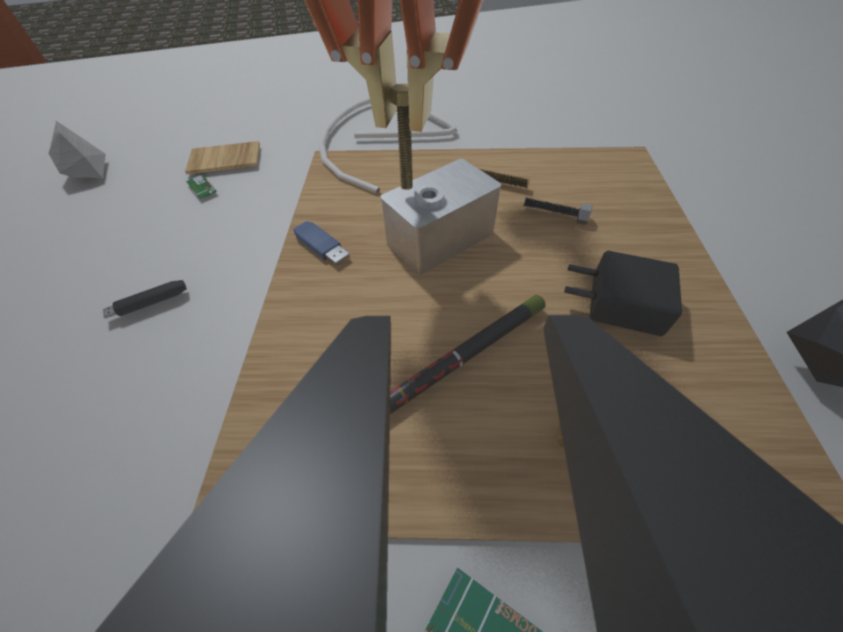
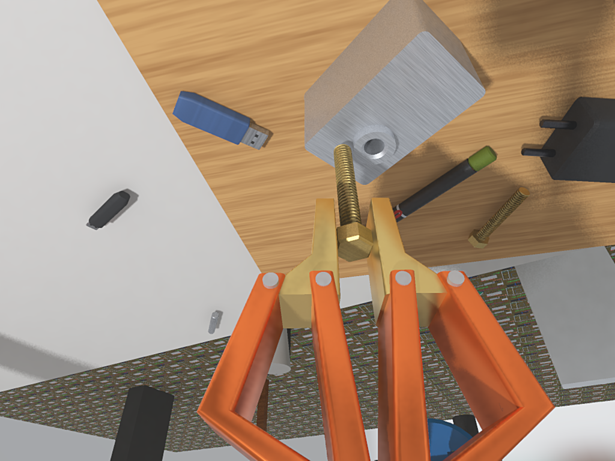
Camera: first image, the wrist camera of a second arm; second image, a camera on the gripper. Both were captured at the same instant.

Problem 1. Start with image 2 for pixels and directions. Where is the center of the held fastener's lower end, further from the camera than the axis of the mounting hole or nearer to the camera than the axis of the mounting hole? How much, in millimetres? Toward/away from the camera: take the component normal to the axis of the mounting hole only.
nearer, 3.4 mm

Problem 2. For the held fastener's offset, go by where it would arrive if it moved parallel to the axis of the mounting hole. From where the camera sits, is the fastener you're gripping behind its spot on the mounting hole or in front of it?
In front

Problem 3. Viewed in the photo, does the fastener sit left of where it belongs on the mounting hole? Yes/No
Yes

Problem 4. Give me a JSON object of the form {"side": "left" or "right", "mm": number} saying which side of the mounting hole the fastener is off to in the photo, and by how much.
{"side": "left", "mm": 14.0}

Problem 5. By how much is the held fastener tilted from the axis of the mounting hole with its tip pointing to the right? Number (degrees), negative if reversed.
-1

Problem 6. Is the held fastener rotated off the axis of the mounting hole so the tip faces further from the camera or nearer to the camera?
further

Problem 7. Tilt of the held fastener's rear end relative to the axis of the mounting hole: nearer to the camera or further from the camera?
nearer

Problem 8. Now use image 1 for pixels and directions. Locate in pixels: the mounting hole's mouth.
(429, 192)

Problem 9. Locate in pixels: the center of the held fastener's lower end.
(406, 187)

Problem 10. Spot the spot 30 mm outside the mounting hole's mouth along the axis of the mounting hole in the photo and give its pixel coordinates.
(428, 147)

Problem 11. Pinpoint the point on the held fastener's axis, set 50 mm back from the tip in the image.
(403, 100)

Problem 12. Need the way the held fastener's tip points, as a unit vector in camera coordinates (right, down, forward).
[0.01, 0.66, 0.75]

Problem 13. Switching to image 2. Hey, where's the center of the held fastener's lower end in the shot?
(342, 151)

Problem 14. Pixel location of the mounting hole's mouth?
(374, 148)

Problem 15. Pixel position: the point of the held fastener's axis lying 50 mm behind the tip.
(352, 236)

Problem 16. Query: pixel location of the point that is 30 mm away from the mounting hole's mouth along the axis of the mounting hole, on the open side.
(383, 199)

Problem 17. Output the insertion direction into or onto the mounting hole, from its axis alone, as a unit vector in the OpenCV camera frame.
[-0.01, -0.78, 0.62]

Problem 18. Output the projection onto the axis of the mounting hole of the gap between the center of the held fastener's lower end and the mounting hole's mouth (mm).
1.8 mm

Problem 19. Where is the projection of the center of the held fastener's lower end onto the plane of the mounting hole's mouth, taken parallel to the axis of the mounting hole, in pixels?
(342, 148)

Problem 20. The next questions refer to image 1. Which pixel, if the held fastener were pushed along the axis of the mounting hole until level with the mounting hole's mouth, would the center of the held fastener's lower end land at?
(406, 189)
